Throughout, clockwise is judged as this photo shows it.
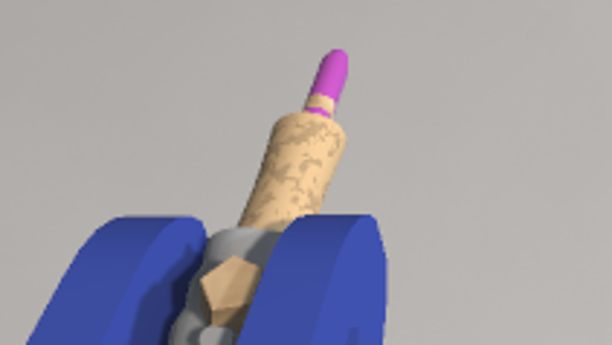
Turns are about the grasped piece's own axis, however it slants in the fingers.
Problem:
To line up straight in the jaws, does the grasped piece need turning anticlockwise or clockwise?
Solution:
anticlockwise
